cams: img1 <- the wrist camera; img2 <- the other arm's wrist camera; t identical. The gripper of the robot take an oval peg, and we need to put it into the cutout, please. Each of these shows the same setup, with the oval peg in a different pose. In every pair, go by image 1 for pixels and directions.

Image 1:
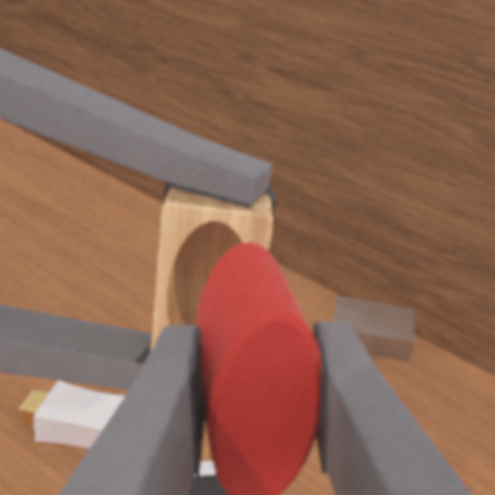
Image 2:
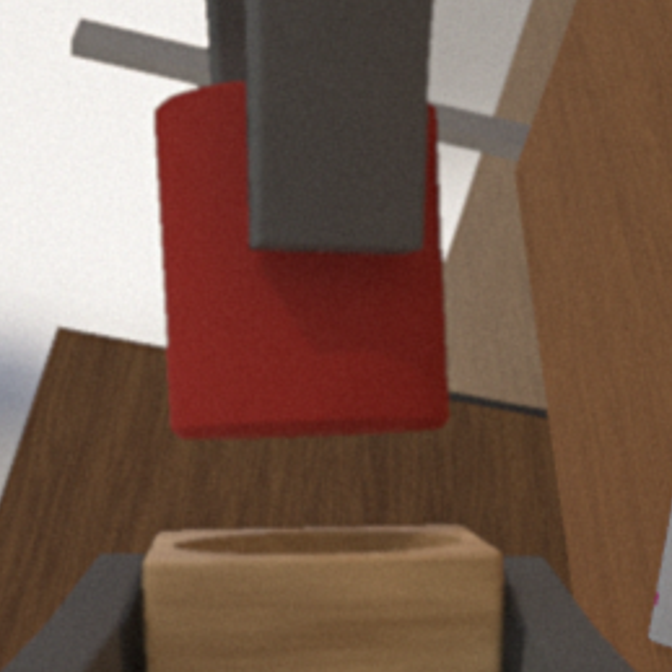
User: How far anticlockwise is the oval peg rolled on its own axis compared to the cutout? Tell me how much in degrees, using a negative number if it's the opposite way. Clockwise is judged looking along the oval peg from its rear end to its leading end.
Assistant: 0

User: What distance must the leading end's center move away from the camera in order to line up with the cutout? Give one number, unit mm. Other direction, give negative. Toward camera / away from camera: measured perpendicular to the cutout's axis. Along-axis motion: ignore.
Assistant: 0

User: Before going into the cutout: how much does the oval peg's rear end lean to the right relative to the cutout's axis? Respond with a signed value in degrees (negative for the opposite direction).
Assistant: +6

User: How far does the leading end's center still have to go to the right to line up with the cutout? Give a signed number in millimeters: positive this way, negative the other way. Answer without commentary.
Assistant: -7

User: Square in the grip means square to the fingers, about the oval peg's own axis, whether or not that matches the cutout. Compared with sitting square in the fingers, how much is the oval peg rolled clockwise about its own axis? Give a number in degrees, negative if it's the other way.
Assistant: +9
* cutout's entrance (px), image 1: [209, 297]
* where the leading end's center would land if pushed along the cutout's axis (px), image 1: [240, 300]

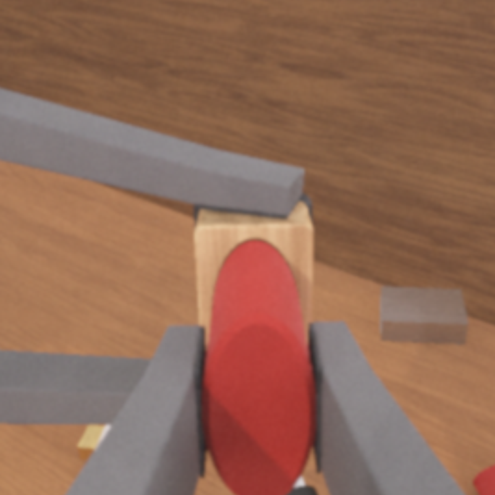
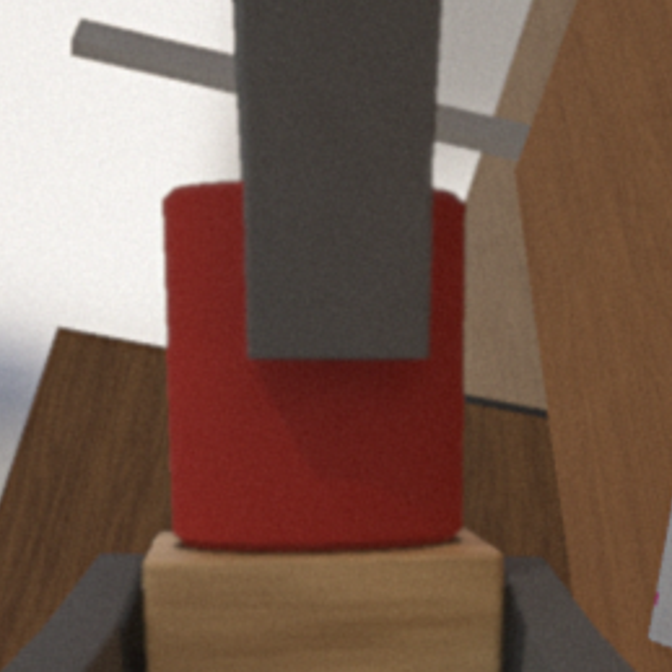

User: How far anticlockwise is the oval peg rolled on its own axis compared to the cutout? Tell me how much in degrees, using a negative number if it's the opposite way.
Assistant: 0

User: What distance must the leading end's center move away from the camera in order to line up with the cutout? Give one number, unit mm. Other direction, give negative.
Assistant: 0

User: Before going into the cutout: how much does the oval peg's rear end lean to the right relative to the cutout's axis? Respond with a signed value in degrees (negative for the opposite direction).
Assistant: 0

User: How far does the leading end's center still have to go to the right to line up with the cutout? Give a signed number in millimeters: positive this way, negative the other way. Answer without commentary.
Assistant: 0

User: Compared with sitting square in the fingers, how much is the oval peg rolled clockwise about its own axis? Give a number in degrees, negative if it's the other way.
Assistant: 0
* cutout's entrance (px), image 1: [256, 319]
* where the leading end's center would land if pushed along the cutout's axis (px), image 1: [256, 319]
